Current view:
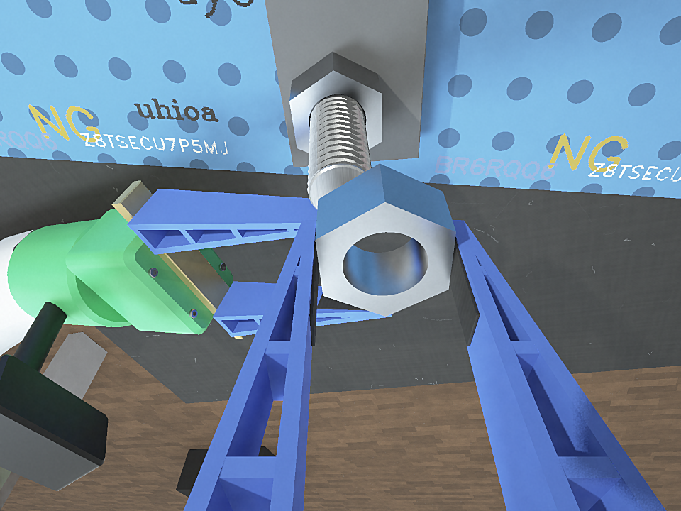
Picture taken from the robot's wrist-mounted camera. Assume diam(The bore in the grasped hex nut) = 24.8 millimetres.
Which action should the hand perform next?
Swing the grasped hex nut's back end 4 degrees farther from the camera, pivoting on its leading end. Move the grasped hex nut 12.0 mm left and 2.3 mm closer to the camera. Then slide it straight on.

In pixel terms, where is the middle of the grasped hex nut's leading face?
x=380, y=223

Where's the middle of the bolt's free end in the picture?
x=341, y=193

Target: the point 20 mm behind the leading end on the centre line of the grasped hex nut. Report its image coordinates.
x=385, y=265

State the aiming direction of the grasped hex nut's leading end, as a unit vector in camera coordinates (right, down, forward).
[0.00, -0.66, 0.76]

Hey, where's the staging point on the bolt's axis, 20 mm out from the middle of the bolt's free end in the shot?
x=343, y=232

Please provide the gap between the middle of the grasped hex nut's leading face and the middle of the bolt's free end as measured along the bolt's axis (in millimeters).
15.2 mm

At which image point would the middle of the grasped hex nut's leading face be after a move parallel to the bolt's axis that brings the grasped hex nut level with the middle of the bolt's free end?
x=376, y=195
